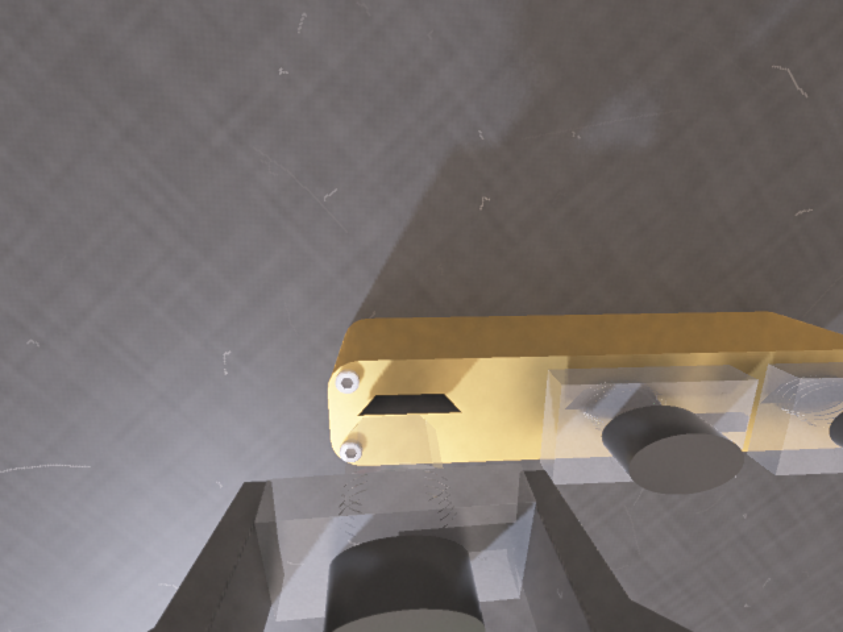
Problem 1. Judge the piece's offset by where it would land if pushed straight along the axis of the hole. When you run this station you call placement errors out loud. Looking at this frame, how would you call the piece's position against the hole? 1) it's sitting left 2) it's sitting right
1
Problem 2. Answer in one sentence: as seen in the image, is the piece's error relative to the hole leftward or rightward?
Its error is leftward.
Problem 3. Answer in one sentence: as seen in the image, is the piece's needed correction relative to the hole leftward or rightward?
Its needed correction is rightward.
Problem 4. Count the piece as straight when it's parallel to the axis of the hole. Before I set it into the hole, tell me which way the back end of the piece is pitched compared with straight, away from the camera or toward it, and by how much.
Away from the camera by 9°
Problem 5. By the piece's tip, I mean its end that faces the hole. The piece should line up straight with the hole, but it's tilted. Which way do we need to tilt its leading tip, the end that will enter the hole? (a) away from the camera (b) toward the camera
a
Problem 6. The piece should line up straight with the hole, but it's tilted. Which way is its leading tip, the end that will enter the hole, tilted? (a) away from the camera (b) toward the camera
b
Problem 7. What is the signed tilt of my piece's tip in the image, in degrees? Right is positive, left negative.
-2°
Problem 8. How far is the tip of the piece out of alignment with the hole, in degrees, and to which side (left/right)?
2 degrees, left
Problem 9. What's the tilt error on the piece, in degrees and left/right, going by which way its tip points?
2° left
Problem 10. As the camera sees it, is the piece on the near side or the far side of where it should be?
the far side
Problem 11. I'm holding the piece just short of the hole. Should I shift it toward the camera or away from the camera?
I should shift it toward the camera.
